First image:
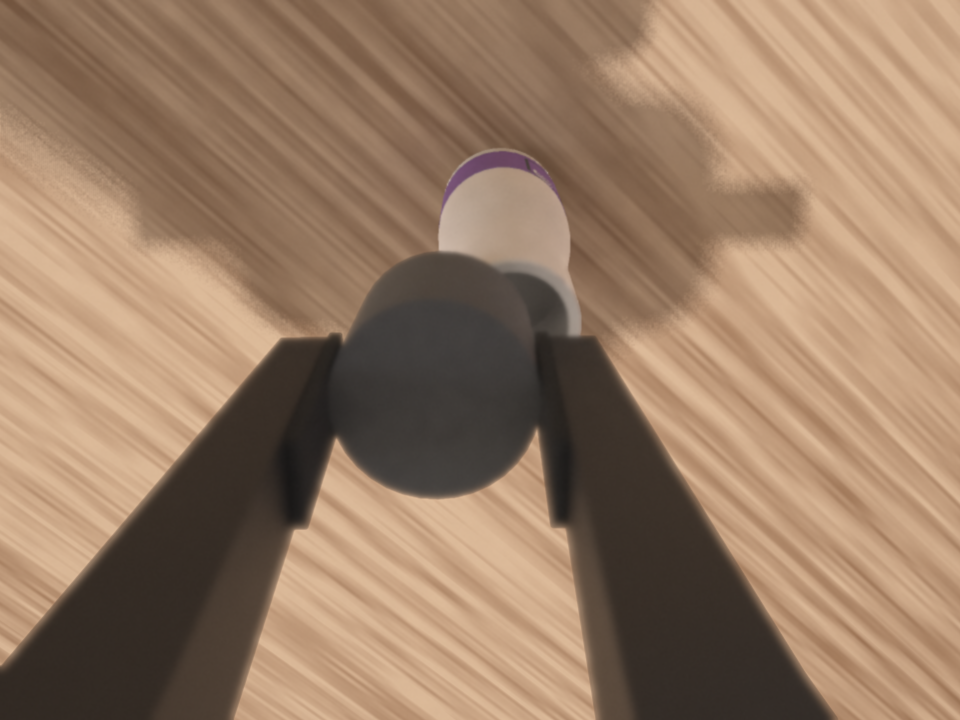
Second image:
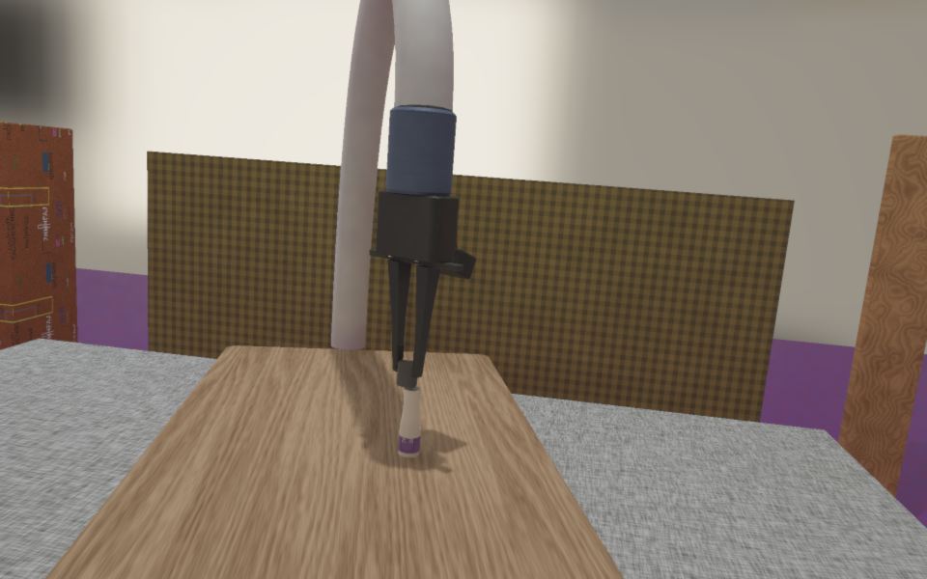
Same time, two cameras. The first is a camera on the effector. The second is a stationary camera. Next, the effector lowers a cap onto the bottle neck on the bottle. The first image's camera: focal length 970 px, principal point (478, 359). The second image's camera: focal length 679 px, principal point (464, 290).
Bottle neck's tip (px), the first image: (513, 325)
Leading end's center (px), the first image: (444, 336)
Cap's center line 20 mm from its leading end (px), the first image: (435, 394)
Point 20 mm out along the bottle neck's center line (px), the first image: (520, 391)
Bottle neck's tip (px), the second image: (412, 388)
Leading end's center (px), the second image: (406, 384)
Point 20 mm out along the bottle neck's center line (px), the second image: (414, 368)
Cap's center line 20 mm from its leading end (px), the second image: (408, 364)
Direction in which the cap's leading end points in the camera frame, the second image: [-0.10, 0.99, 0.12]
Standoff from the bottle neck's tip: 1.9 mm
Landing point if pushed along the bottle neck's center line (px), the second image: (406, 386)
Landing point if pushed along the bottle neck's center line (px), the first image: (444, 330)
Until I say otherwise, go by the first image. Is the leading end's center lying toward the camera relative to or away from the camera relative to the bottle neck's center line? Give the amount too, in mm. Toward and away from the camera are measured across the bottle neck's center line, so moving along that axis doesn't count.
Away, 0.6 mm
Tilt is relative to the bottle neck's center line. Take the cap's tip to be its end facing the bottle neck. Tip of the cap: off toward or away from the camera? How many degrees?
Away, 3°
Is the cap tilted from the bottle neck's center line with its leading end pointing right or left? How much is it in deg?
Right, 1°
